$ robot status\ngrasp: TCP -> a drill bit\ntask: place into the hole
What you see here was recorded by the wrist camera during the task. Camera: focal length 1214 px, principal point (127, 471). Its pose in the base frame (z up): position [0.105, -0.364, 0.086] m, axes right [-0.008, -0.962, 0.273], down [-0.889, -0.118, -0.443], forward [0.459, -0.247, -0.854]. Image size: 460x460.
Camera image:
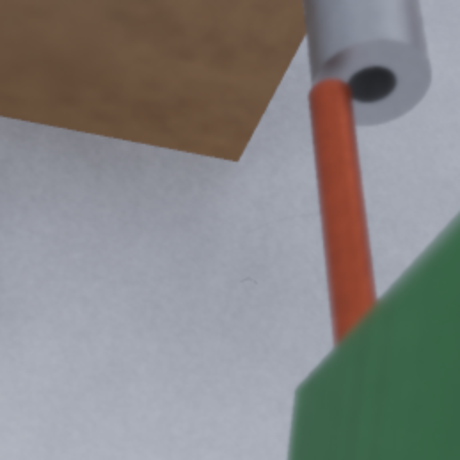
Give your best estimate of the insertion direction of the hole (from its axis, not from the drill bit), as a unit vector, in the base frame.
[1.00, 0.00, 0.00]
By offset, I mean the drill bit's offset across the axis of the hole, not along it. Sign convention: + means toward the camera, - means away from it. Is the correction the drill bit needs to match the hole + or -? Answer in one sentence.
The correction is -.
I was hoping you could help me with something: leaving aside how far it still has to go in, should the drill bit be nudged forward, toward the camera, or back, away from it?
back
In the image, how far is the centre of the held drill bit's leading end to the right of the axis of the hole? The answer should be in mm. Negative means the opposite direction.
-3
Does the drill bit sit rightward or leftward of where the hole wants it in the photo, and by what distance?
Leftward, 3 mm
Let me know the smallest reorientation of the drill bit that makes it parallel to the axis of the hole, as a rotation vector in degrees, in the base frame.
[0, 0, 0]
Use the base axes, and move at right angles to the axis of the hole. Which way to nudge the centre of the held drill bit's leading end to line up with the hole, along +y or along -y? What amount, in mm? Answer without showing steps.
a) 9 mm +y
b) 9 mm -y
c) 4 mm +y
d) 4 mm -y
d
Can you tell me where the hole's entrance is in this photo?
(371, 84)
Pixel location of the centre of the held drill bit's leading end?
(329, 91)
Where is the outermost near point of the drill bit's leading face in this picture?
(327, 76)
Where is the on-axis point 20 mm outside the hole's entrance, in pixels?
(400, 300)
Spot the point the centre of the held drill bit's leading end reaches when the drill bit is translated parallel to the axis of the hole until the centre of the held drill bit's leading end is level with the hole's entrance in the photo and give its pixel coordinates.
(327, 76)
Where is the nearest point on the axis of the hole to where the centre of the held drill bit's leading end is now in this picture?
(373, 99)
